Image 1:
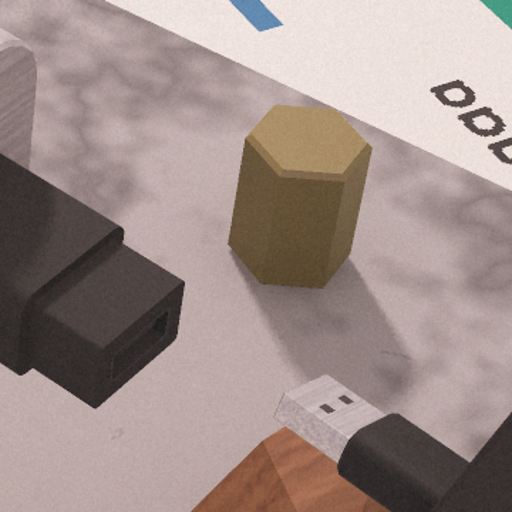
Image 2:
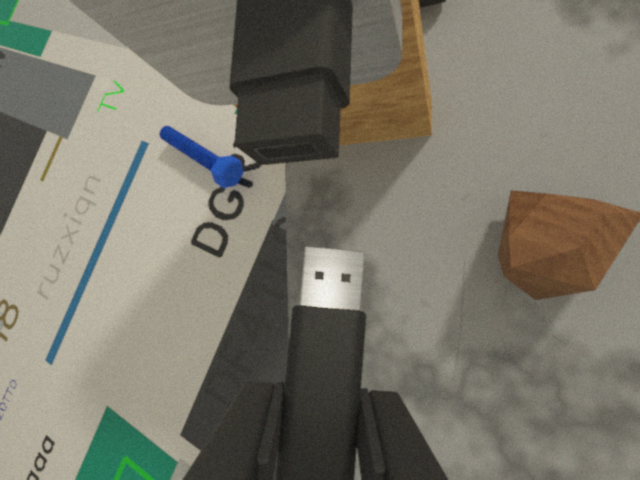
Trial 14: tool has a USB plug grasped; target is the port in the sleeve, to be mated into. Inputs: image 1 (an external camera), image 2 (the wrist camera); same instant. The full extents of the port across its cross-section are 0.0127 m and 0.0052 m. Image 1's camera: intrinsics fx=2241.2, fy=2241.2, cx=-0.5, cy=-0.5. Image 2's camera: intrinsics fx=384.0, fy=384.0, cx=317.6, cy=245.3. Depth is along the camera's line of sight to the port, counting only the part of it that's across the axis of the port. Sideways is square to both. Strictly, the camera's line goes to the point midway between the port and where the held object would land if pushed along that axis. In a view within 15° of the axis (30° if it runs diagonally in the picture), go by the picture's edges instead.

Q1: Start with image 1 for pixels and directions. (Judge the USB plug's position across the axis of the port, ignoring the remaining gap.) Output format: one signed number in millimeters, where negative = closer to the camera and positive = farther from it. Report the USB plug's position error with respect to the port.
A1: 9.2

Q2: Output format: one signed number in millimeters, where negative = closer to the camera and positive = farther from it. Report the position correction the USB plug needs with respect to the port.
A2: -9.2

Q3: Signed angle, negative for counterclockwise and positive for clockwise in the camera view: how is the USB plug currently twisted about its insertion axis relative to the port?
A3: 20.3°

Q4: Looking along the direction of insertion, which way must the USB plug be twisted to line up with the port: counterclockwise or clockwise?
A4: counterclockwise

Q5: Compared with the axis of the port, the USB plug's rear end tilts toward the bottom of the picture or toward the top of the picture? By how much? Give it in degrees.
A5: 2.9° down

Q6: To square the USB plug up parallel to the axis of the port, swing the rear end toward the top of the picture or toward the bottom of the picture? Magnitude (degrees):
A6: 2.9° up

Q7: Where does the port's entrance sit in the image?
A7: (139, 344)

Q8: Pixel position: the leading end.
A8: (299, 395)

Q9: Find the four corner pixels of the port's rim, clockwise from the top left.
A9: (114, 355), (168, 309), (164, 334), (111, 380)

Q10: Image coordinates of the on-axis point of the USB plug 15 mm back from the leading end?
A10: (383, 453)

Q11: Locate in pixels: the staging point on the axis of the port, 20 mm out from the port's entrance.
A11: (251, 415)

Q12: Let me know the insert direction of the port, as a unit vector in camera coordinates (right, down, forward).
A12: [-0.76, -0.43, 0.49]

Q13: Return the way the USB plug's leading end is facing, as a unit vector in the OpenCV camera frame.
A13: [-0.72, -0.46, 0.52]

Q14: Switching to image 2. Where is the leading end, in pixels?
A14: (334, 249)

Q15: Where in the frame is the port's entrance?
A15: (287, 151)

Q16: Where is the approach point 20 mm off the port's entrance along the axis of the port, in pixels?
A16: (282, 241)

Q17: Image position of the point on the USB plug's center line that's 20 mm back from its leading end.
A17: (326, 348)

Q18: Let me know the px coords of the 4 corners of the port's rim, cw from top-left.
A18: (255, 149), (310, 143), (318, 152), (267, 158)

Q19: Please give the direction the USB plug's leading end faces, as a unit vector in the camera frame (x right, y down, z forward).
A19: [0.09, -0.99, 0.13]

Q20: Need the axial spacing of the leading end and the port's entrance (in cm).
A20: 2.14

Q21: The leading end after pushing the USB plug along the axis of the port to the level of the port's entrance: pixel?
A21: (338, 151)

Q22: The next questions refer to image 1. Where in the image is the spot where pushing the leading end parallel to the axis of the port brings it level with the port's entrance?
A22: (181, 321)

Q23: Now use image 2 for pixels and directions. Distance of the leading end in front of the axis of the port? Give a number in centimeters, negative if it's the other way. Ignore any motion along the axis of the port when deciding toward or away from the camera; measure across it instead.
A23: 0.13

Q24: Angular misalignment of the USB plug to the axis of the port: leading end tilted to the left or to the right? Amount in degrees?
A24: 2.7° right

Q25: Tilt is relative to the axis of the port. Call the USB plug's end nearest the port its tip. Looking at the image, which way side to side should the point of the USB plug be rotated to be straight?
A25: Left
